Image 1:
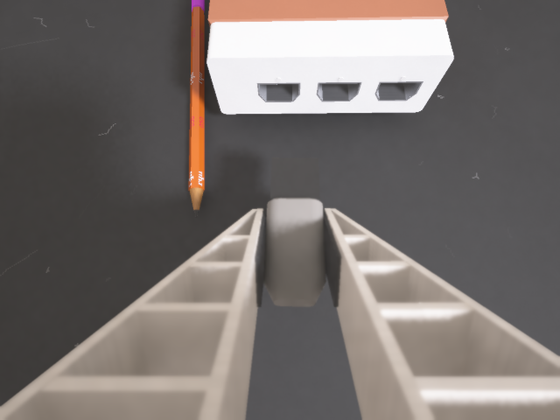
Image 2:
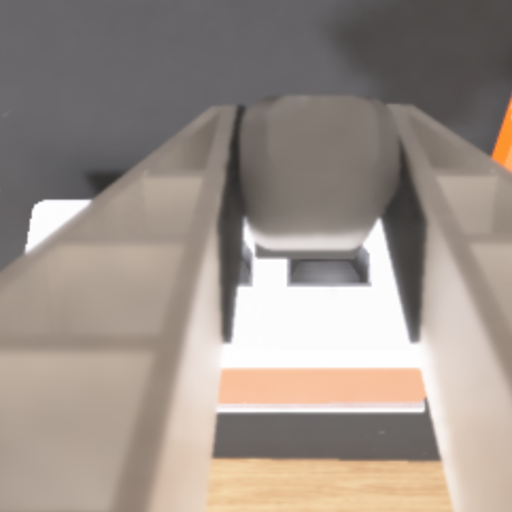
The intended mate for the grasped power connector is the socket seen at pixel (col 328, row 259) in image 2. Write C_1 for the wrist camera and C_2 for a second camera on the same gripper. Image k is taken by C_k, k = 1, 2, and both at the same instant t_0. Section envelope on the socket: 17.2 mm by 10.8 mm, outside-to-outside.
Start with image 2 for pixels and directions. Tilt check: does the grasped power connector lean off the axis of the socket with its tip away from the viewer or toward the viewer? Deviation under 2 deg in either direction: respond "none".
away
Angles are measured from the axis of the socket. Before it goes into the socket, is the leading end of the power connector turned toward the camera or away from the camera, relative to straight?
away
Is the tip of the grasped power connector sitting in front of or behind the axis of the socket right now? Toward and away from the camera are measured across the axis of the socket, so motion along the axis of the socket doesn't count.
in front
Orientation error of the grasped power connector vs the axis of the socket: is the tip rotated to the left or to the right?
left
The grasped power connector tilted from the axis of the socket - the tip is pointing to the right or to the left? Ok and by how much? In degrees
2 deg left
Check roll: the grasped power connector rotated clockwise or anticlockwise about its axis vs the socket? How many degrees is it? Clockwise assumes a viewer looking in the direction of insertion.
0 deg
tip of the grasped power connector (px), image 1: [294, 166]
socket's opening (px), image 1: [279, 92]
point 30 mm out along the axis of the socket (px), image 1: [279, 151]
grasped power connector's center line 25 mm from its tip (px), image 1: [294, 226]
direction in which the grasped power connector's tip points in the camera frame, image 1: [0.02, -0.88, 0.48]
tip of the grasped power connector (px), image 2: [304, 229]
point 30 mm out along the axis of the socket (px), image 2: [334, 209]
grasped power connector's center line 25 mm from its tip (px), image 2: [311, 192]
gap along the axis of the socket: 41.1 mm
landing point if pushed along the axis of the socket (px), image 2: [301, 296]
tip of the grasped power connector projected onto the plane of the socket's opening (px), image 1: [293, 79]
